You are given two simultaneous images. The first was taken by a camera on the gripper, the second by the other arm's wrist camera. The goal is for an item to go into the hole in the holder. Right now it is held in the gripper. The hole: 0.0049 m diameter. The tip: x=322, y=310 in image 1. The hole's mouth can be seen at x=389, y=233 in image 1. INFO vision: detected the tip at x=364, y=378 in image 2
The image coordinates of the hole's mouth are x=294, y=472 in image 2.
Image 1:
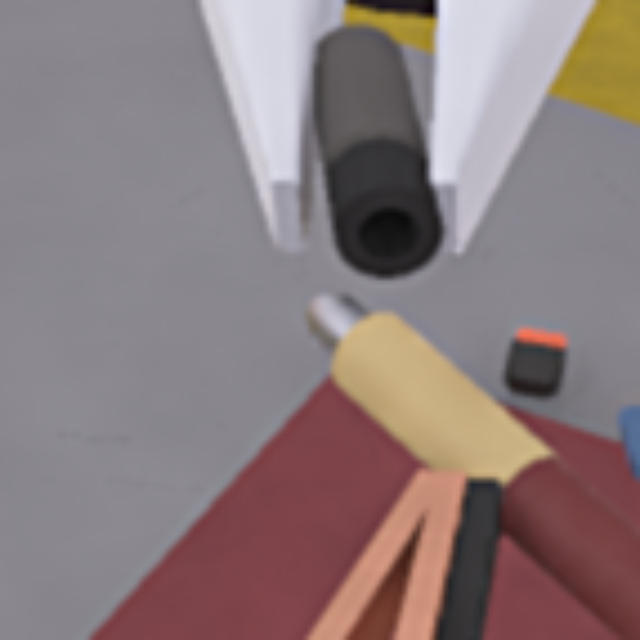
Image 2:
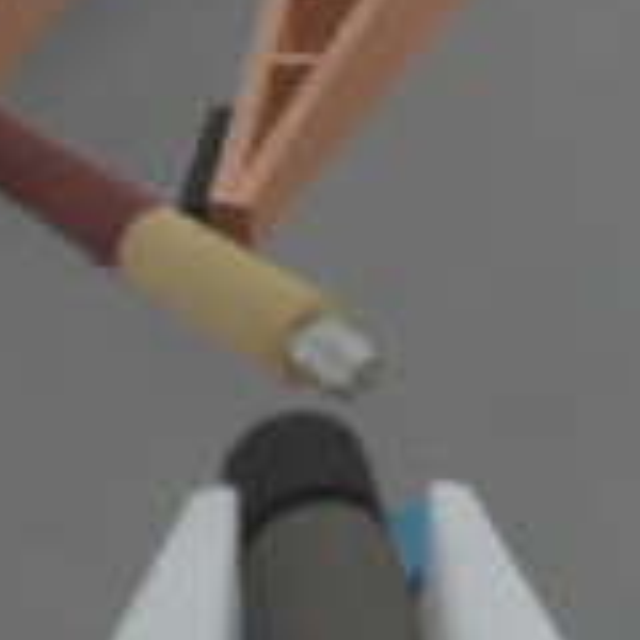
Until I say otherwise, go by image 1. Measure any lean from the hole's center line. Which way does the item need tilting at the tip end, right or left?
Right
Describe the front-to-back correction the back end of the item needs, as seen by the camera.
Leaning toward the camera
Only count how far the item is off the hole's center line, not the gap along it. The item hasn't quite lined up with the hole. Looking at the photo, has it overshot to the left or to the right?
It has overshot to the left.
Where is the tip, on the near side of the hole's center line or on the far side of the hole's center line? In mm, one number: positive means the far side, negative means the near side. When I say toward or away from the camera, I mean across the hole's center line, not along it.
-0.3
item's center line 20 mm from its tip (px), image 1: x=488, y=458
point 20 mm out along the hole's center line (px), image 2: x=251, y=296
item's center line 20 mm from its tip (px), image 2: x=188, y=269
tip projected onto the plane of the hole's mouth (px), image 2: x=393, y=462
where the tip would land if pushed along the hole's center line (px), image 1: x=312, y=241
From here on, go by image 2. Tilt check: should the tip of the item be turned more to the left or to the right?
left
